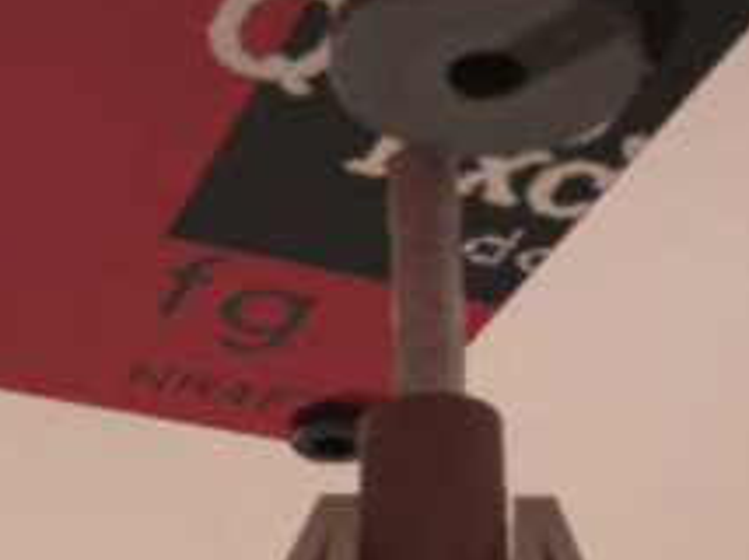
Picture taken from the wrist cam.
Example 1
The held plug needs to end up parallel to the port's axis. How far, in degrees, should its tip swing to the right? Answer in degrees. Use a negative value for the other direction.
+1

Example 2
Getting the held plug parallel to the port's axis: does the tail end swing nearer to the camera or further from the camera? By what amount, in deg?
0°

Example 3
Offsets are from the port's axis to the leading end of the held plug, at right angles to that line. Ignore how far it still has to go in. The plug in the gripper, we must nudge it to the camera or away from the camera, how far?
To the camera, 4 mm.

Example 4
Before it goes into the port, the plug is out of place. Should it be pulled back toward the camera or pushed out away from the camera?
Pulled back

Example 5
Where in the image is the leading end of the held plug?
(423, 152)

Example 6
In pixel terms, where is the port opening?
(486, 74)

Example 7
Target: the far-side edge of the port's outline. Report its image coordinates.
(486, 97)

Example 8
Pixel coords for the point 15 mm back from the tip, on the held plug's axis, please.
(429, 377)

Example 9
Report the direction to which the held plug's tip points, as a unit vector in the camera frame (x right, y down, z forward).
[-0.04, -0.84, 0.55]

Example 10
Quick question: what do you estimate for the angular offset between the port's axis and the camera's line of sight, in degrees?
54

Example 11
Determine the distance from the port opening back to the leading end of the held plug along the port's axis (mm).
3

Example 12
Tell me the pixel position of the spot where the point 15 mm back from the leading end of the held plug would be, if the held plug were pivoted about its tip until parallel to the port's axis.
(423, 377)

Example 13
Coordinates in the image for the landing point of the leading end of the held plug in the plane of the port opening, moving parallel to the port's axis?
(423, 114)
